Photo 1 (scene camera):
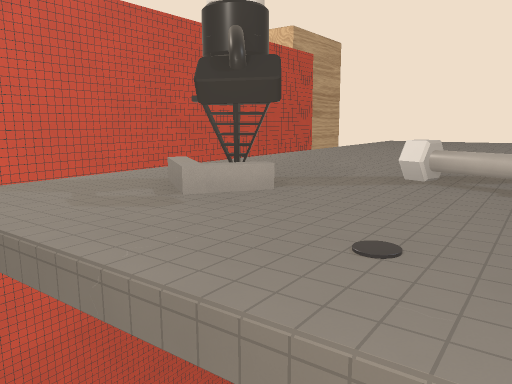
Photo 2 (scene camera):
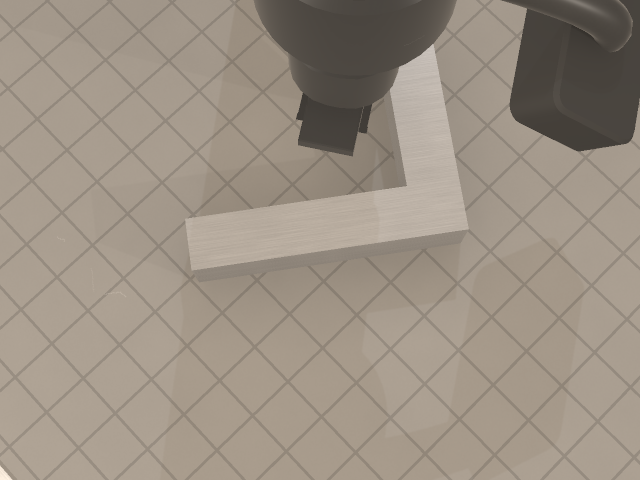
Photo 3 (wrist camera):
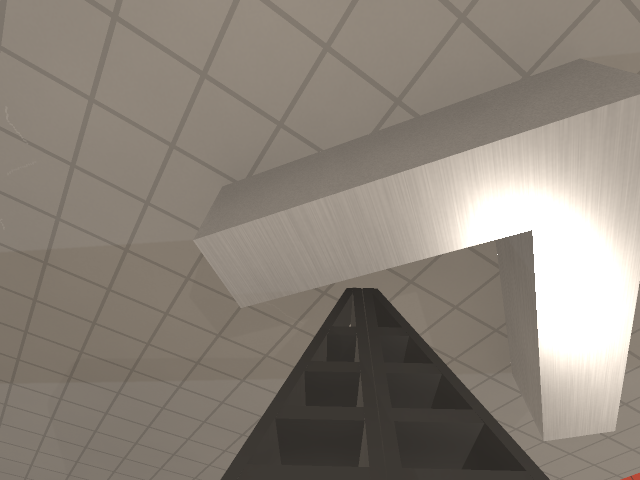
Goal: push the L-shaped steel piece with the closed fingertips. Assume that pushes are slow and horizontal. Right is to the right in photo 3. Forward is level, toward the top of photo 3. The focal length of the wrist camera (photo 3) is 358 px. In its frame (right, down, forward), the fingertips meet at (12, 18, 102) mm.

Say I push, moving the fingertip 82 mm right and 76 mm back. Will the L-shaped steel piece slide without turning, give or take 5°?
Yes.
